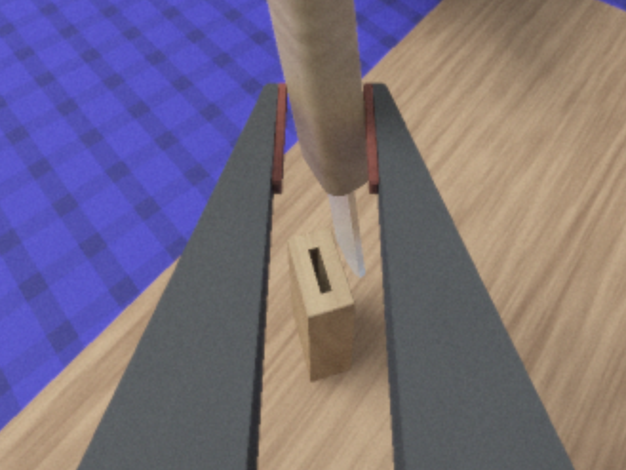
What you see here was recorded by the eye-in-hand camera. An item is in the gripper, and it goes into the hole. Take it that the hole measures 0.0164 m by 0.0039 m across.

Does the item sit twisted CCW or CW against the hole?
It sits twisted 12.5° CCW.

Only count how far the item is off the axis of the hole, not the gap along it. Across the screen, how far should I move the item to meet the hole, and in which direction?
11 mm to the left

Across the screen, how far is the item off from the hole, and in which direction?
11 mm to the right

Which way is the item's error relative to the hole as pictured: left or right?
Right

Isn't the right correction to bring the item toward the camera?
No

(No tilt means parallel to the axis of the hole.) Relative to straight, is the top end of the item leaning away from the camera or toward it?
It leans 1.9 degrees toward the camera.

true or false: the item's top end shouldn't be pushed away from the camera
false

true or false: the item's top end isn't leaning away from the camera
true

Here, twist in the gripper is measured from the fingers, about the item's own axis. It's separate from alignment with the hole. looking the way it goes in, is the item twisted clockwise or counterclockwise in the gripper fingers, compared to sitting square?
counterclockwise

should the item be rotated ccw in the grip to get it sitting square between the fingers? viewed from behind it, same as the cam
no

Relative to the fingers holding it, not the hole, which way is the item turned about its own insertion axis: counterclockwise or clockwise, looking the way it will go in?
Counterclockwise

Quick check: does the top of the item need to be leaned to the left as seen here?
No.

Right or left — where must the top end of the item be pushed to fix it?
It must be pushed to the right.
